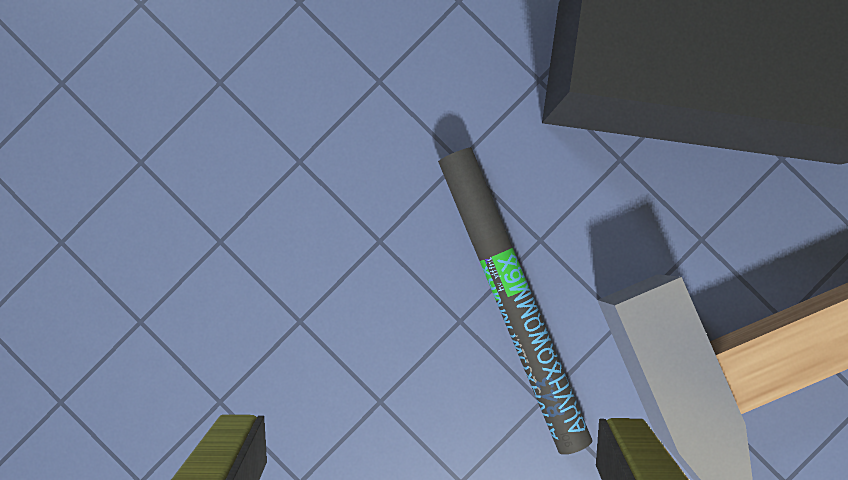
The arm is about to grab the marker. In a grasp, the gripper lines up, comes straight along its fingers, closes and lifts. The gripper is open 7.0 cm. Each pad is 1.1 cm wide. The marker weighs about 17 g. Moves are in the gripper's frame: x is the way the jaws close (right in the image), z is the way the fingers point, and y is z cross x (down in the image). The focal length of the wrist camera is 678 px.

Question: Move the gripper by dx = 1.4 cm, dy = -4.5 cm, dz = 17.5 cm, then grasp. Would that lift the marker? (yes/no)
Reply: no

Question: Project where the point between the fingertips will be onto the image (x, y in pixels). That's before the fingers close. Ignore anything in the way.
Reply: [465, 140]
